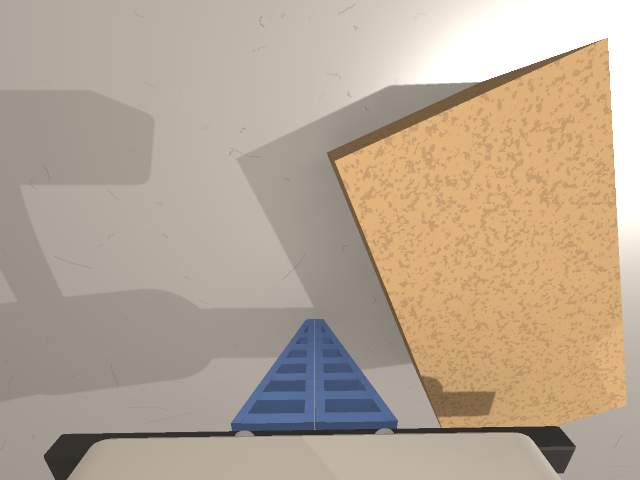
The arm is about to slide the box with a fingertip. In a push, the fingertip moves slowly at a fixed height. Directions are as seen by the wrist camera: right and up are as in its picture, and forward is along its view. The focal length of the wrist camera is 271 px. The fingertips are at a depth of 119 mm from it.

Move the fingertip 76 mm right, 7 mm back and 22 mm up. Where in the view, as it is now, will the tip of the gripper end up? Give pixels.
(498, 279)

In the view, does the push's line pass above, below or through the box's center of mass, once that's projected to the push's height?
Below it

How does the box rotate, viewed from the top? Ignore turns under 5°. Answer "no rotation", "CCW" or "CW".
CCW
